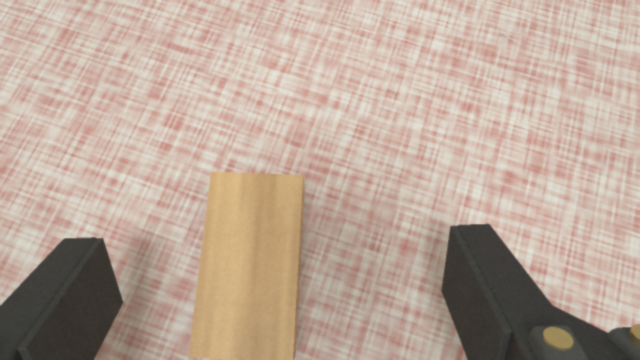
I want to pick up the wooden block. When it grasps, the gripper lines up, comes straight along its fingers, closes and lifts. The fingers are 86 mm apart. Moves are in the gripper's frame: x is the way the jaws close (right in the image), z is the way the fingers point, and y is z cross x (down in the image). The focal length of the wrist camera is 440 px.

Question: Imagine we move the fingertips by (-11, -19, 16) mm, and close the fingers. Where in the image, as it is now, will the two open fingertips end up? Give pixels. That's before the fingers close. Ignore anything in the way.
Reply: (79, 176) and (396, 166)

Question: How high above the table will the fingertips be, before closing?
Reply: 30 mm

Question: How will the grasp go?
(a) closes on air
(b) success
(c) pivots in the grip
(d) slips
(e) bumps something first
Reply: a

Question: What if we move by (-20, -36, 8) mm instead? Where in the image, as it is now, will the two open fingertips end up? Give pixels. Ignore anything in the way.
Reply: (3, 134) and (367, 122)

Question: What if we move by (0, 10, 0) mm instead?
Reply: (122, 299) and (440, 288)
